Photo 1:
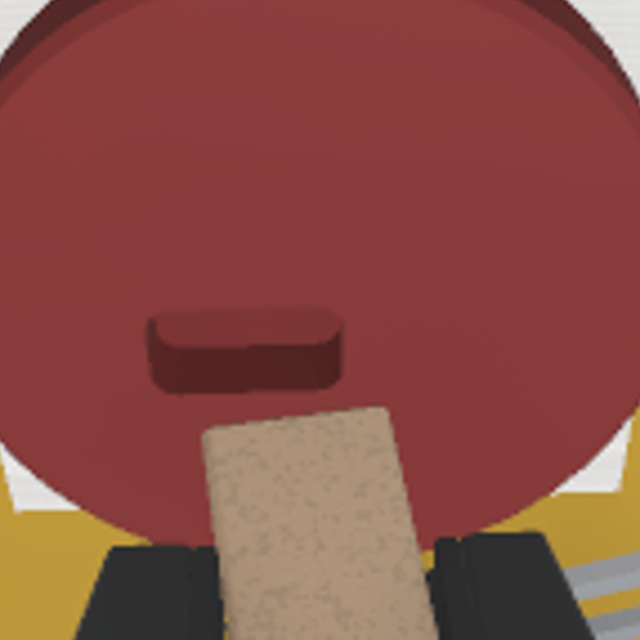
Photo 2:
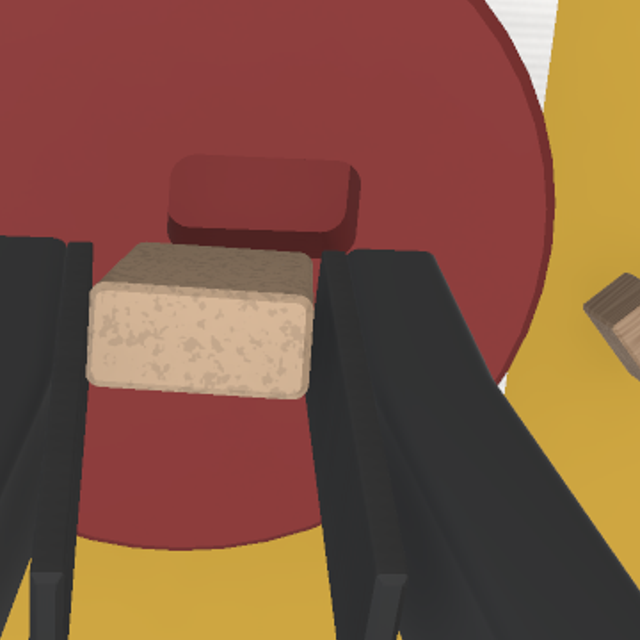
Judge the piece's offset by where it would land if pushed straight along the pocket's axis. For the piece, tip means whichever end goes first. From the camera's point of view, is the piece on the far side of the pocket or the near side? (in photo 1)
The near side

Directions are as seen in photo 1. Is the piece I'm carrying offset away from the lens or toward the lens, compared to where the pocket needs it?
It's offset toward the lens.

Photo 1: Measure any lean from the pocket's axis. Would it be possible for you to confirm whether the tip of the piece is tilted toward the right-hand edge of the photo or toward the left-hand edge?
It is tilted toward the left-hand edge.

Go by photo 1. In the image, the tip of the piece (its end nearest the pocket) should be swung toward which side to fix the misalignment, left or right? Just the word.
right

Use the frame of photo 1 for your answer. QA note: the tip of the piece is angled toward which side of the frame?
Left

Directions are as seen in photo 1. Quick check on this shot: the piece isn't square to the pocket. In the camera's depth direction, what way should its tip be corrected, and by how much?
Away from the camera, 14°

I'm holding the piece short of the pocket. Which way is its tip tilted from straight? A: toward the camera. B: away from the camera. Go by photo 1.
A

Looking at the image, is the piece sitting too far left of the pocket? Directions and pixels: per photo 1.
No

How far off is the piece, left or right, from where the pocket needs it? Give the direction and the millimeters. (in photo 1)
5 mm right
